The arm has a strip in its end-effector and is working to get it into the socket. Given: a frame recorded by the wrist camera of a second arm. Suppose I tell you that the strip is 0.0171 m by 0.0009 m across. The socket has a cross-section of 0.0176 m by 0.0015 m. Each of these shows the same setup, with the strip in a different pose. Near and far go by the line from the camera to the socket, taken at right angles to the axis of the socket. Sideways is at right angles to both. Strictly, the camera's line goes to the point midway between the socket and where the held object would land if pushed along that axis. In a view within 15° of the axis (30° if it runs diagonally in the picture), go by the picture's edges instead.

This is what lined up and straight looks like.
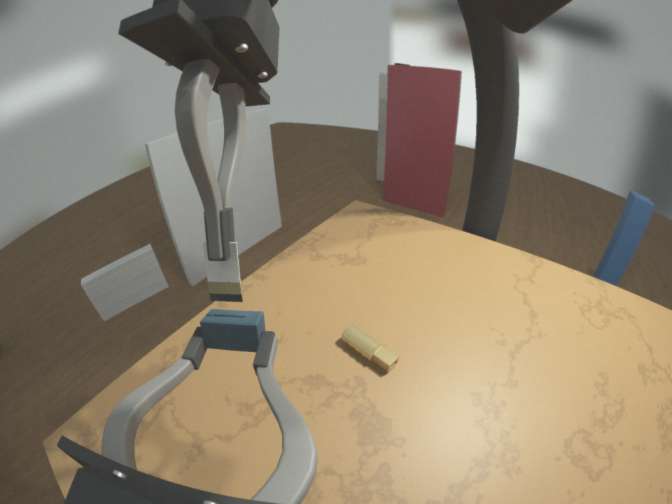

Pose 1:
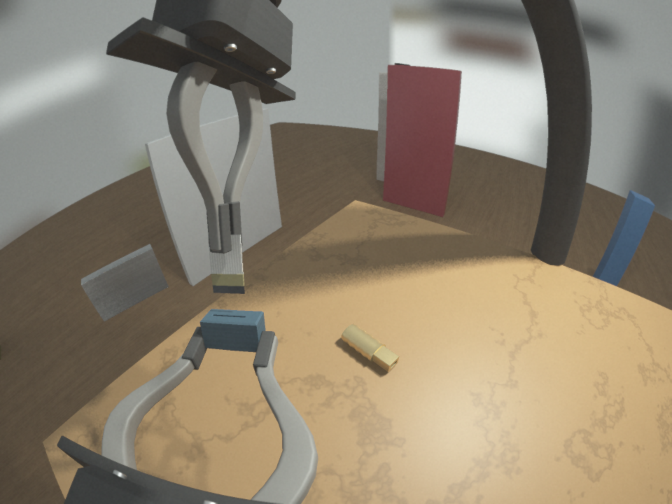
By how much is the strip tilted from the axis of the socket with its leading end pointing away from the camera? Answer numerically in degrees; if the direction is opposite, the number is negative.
-3

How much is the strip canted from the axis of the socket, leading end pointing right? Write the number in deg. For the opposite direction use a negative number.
-1

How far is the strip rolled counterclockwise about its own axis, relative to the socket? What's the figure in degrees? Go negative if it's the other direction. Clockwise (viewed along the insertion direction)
0

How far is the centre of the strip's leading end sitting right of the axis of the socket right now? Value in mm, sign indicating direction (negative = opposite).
2
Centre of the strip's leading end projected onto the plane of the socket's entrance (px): (231, 311)
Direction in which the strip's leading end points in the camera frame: [0.00, 0.98, 0.20]

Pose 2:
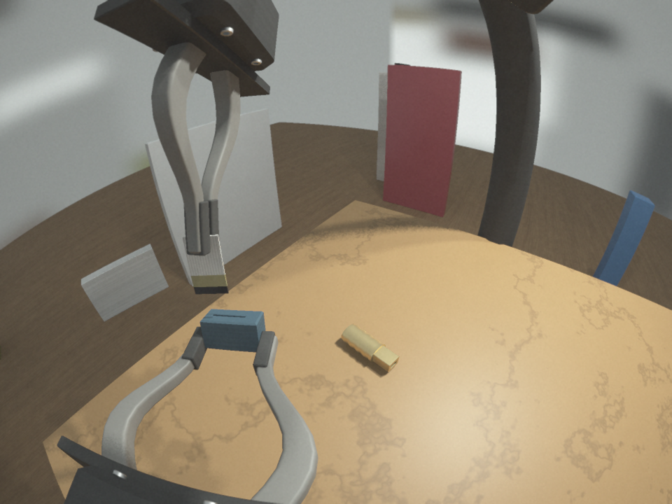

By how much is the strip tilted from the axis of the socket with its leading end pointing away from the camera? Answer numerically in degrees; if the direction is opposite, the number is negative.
9

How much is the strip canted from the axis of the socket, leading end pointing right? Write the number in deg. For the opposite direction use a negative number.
4

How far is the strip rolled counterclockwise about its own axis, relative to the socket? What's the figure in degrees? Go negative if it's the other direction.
7

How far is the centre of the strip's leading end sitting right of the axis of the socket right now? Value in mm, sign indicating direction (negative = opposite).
-7
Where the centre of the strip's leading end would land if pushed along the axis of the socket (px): (215, 317)
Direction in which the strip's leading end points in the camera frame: [0.00, 0.91, 0.41]

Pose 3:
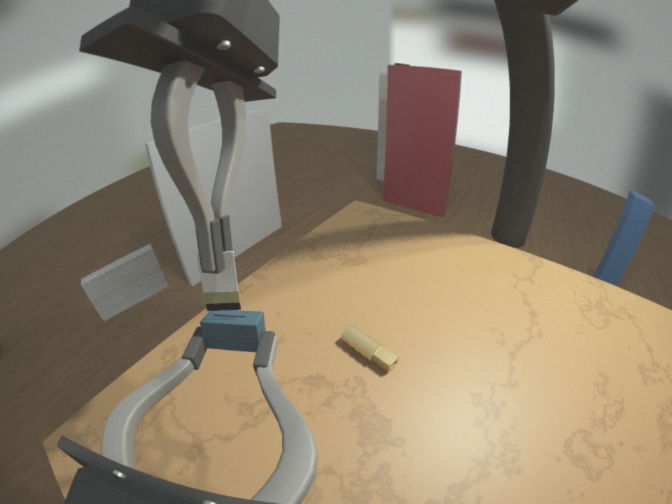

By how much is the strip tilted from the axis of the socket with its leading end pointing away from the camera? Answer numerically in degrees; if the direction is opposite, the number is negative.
5

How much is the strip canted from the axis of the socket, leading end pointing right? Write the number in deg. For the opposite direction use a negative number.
2

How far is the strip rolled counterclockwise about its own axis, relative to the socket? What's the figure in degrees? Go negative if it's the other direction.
10

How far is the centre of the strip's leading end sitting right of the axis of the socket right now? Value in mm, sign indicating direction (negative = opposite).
-2
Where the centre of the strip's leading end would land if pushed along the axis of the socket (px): (225, 319)
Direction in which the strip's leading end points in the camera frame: [-0.01, 0.94, 0.34]

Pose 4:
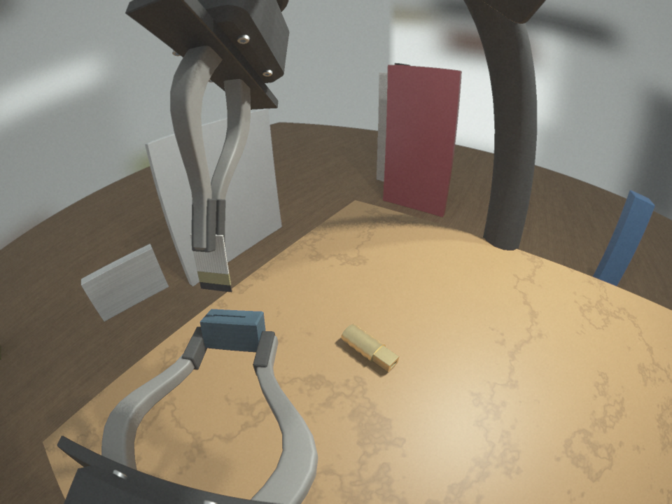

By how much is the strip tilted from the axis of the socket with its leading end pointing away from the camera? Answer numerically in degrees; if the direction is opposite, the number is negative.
12

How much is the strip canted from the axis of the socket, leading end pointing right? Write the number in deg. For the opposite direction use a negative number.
3

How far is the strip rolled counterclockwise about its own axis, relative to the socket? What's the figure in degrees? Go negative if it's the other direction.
-4

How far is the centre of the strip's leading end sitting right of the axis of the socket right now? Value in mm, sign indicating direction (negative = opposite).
-4
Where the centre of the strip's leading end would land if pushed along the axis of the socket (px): (220, 314)
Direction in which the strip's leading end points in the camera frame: [-0.03, 0.89, 0.45]

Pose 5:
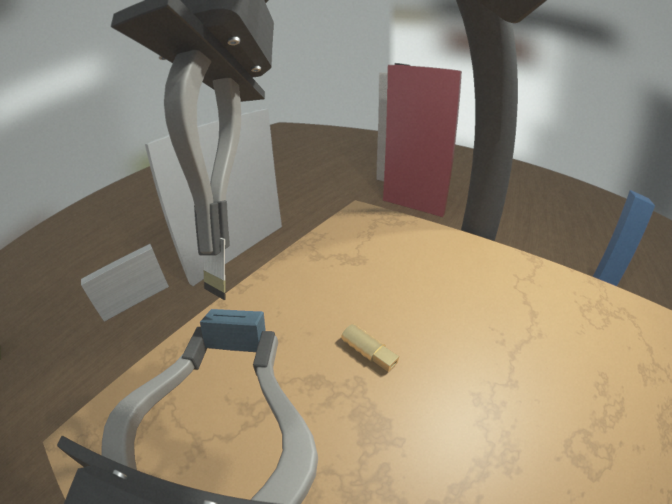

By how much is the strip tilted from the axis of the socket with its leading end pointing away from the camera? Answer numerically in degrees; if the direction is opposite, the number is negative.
4

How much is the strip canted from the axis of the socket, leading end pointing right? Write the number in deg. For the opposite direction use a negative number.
-6

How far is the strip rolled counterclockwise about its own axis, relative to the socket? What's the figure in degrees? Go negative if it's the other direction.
-32

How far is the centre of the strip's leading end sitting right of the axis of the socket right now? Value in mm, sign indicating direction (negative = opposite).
-5
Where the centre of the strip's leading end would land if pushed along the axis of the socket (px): (217, 315)
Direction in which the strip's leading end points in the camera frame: [-0.12, 0.96, 0.27]

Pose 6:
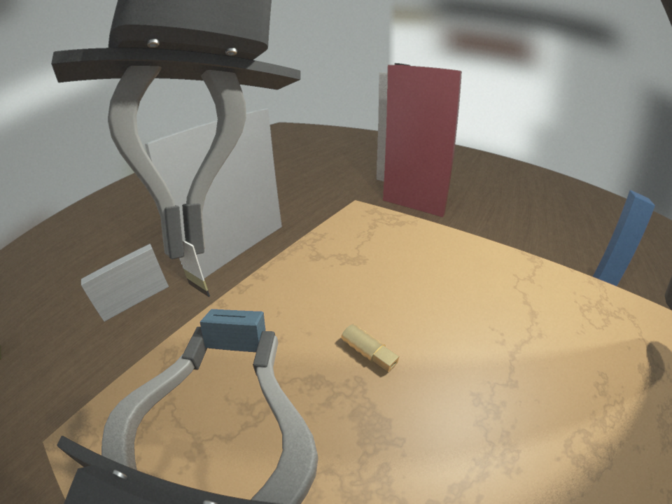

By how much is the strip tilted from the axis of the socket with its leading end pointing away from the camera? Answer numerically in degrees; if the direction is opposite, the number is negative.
19

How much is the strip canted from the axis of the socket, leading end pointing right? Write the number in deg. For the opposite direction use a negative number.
8

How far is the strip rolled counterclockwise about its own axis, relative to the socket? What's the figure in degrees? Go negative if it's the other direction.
-30

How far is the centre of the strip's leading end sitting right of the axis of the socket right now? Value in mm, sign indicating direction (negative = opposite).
-13
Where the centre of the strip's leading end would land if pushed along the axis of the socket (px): (203, 313)
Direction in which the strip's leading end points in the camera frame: [-0.01, 0.82, 0.57]

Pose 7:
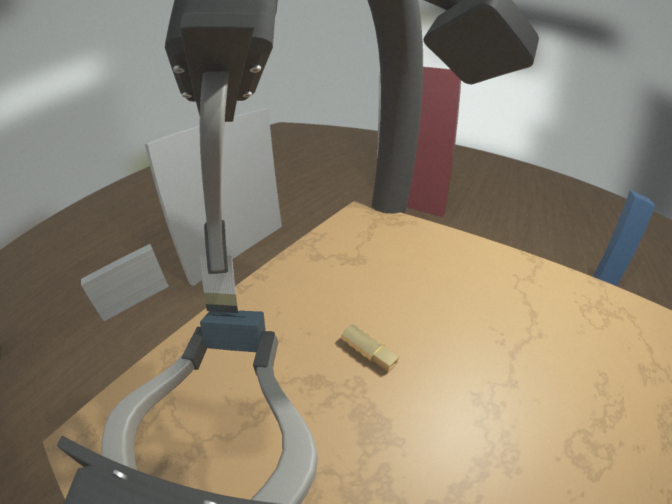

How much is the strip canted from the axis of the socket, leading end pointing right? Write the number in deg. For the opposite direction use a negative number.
0

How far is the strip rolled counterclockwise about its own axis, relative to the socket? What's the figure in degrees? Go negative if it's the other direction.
-1

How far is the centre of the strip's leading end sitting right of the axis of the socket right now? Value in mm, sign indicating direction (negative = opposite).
-3
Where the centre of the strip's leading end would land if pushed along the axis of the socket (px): (222, 315)
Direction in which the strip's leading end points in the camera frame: [-0.01, 0.97, 0.25]
